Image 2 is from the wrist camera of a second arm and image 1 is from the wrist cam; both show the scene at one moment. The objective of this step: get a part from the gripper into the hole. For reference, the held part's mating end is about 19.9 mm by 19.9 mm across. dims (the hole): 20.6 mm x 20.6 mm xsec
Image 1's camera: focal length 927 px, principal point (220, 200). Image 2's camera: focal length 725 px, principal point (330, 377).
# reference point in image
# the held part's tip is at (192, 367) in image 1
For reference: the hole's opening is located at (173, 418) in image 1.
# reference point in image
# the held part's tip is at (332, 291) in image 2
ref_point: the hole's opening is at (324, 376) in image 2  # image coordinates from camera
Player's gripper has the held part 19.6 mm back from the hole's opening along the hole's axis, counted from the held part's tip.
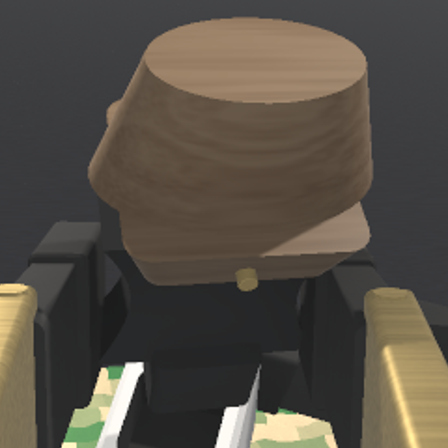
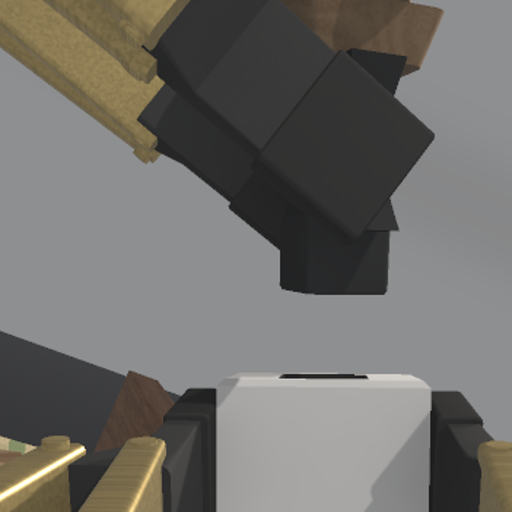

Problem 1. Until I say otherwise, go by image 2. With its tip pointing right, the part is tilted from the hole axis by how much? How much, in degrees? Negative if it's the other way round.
-1.1
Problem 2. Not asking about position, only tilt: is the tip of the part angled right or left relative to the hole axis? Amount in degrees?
Left, 1.1°
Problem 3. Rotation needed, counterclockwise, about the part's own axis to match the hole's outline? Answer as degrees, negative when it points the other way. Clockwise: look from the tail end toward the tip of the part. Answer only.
-23.0
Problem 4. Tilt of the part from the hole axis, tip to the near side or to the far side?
Far side
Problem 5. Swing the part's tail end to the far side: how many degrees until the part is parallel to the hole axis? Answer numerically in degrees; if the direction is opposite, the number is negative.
6.6
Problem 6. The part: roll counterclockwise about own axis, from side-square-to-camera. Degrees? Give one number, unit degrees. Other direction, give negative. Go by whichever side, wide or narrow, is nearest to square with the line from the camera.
23.2
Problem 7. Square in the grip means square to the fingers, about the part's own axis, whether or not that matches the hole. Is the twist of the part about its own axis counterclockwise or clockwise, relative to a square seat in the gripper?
Counterclockwise
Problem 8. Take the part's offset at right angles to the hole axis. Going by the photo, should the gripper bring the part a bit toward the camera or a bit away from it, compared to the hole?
A bit away from the camera, 3.9 mm.
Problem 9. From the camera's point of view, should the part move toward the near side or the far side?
Toward the far side.
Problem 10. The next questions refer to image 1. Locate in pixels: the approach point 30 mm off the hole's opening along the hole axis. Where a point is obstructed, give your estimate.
(170, 341)
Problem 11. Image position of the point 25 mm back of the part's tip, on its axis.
(207, 294)
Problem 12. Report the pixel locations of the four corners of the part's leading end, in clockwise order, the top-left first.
(140, 330), (230, 324), (247, 405), (151, 414)
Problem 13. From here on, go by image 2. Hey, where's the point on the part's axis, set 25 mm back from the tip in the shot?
(335, 179)
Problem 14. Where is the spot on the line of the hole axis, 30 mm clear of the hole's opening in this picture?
(325, 248)
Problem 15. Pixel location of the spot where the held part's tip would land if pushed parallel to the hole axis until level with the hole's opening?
(331, 377)
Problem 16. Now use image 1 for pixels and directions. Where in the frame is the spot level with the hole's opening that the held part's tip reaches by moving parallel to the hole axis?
(193, 415)
